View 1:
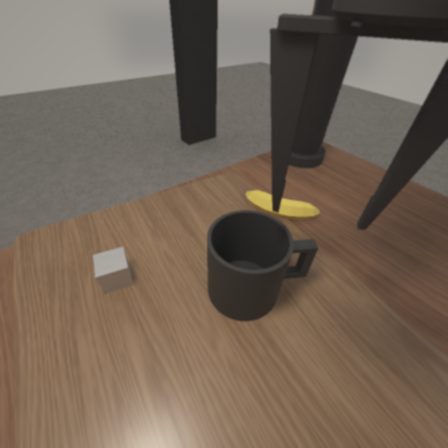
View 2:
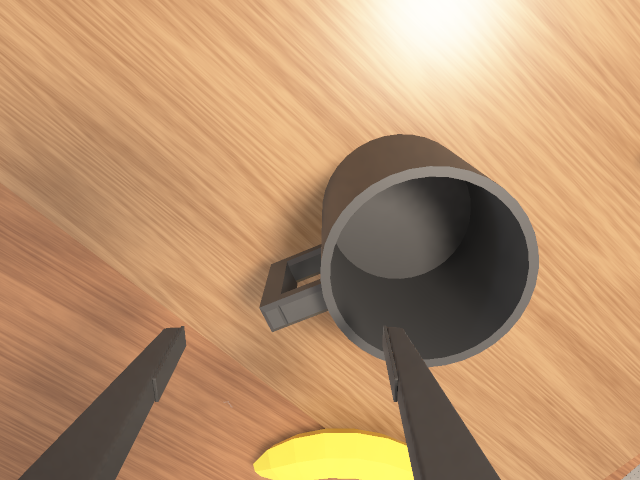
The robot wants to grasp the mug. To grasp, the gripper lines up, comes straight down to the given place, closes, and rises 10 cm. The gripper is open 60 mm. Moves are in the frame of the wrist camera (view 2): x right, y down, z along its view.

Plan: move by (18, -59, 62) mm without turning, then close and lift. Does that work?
Yes

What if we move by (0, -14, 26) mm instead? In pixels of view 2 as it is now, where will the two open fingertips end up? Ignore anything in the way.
(204, 281) and (373, 280)

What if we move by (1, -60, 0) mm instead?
(189, 139) and (386, 137)

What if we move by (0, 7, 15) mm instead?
(197, 349) and (377, 348)
